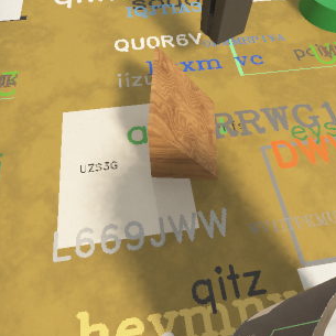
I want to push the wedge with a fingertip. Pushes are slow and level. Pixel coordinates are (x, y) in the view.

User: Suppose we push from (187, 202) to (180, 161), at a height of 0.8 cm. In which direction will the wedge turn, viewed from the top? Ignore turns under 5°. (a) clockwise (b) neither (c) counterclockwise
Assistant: b
